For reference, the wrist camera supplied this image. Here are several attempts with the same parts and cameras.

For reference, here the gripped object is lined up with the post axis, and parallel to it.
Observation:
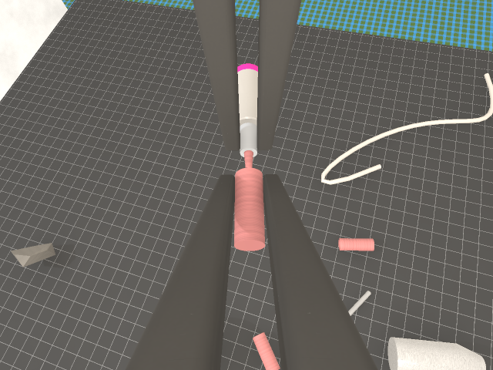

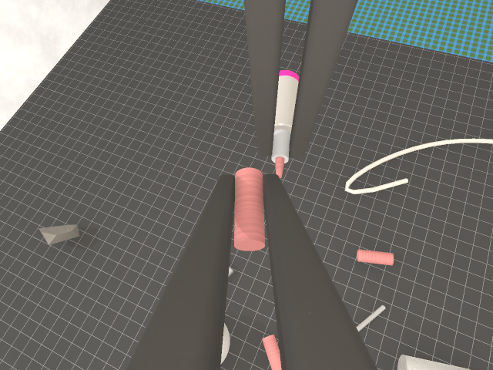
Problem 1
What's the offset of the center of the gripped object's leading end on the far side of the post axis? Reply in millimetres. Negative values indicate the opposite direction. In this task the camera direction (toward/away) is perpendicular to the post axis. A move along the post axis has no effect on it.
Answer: -3.1

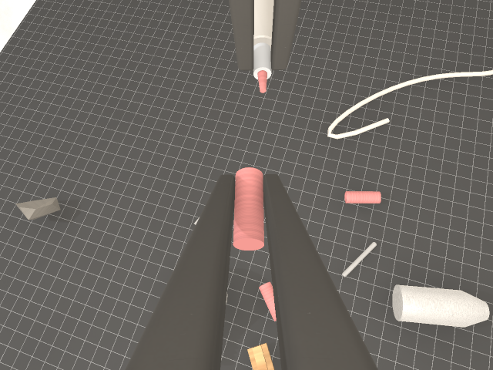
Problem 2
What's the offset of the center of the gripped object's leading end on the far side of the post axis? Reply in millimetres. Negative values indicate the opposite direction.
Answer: 20.7
